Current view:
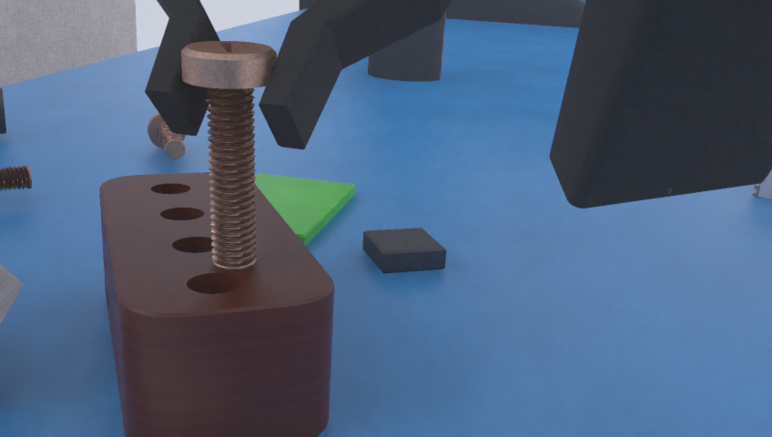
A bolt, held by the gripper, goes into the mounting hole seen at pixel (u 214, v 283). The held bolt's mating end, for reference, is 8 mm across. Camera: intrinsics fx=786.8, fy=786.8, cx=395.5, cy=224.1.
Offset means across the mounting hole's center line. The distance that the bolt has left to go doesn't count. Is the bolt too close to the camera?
No.
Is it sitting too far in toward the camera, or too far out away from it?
Too far out away from it
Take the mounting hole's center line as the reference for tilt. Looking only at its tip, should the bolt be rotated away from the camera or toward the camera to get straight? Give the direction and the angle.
Toward the camera, 2.6°
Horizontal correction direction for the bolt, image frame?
left
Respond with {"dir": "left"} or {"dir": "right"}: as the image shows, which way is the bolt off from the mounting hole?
{"dir": "right"}
